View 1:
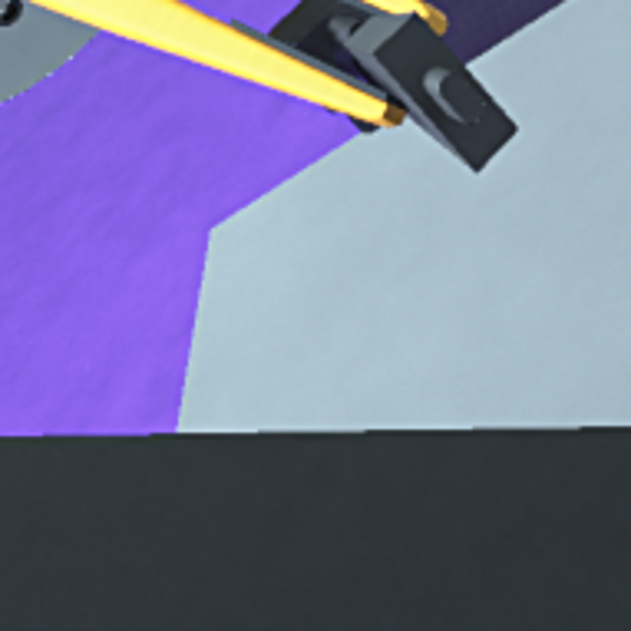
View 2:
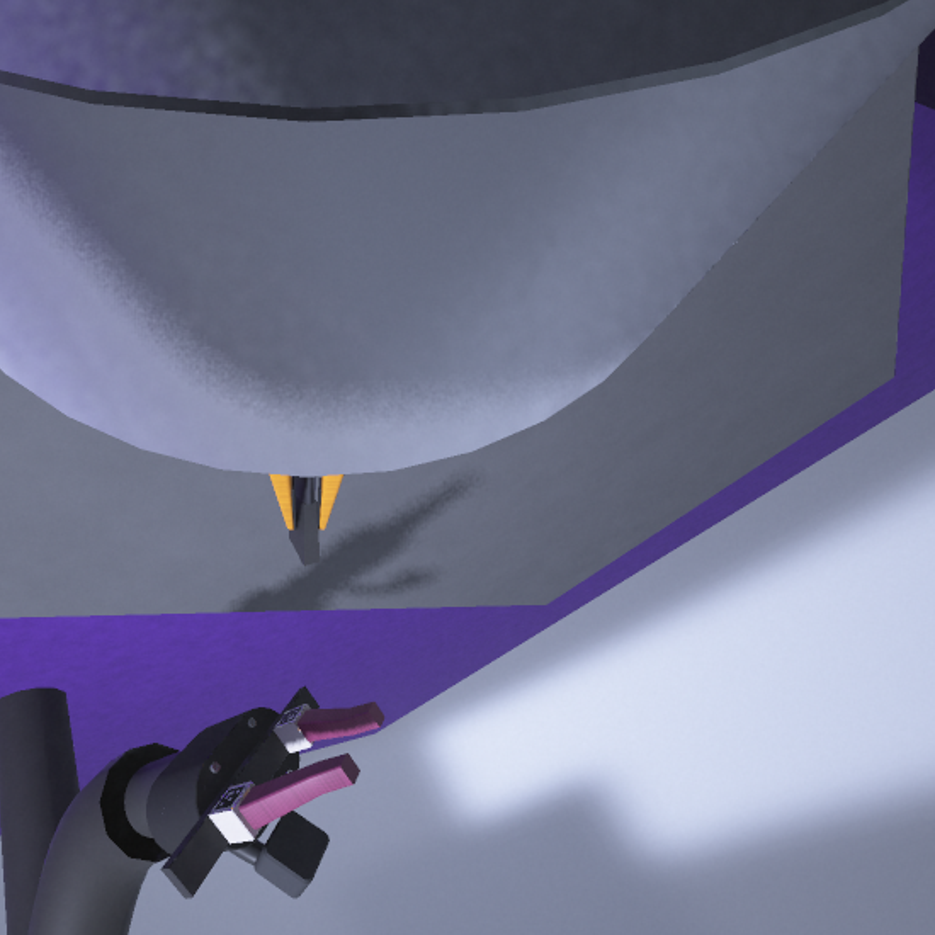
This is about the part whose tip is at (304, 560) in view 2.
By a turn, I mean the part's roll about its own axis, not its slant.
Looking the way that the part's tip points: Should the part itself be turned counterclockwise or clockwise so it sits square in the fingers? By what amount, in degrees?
Clockwise, 21°
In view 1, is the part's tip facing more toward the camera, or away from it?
Toward
